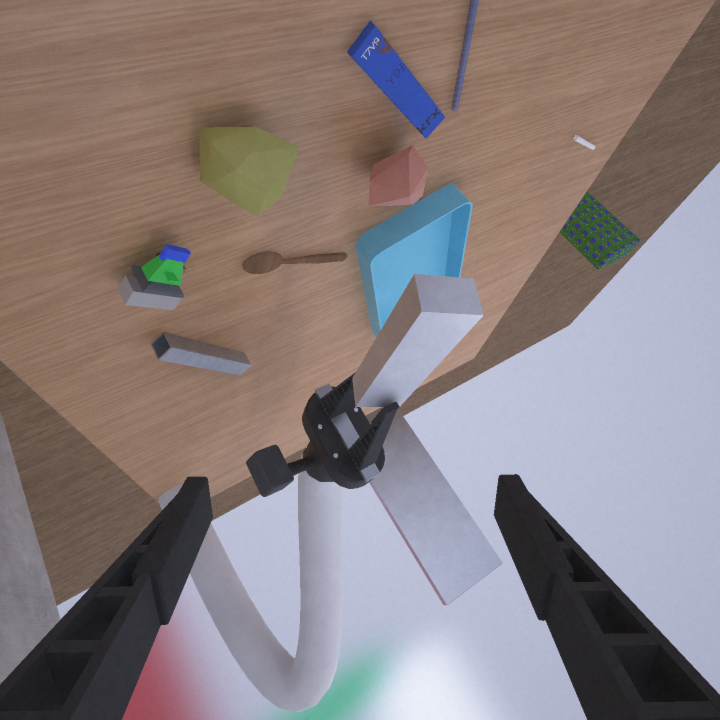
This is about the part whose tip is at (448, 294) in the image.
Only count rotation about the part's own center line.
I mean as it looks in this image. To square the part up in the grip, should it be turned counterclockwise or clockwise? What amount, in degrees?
counterclockwise, 24 degrees
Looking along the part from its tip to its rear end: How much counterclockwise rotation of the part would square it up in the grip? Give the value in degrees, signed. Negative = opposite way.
24
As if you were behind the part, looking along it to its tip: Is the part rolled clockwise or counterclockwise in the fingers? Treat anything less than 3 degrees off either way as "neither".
counterclockwise
